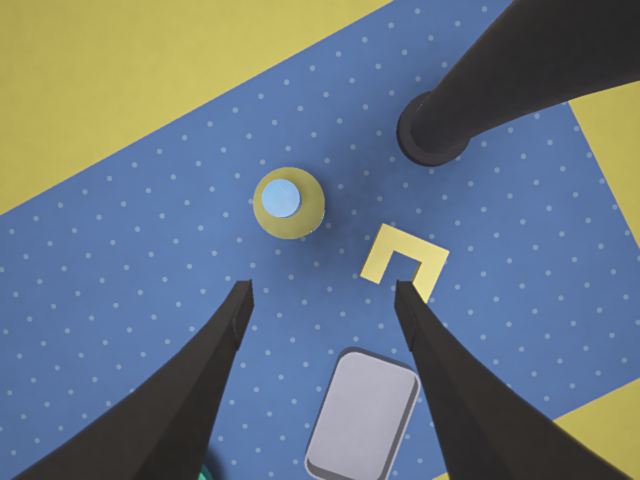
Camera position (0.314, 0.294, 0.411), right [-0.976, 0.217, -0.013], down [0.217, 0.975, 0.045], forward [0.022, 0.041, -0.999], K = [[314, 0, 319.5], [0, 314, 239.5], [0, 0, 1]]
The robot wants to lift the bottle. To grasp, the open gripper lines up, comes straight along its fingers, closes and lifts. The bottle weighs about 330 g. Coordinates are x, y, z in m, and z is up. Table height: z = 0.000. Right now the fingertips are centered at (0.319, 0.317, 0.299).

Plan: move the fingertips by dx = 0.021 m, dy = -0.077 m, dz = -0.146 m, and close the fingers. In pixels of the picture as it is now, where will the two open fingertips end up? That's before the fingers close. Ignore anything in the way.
(247, 168) and (309, 168)

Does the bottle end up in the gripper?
No

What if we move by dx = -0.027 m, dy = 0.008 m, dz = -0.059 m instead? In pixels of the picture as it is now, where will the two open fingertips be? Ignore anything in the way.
(328, 273) and (421, 273)

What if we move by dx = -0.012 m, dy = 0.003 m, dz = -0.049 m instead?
(298, 272) and (397, 273)
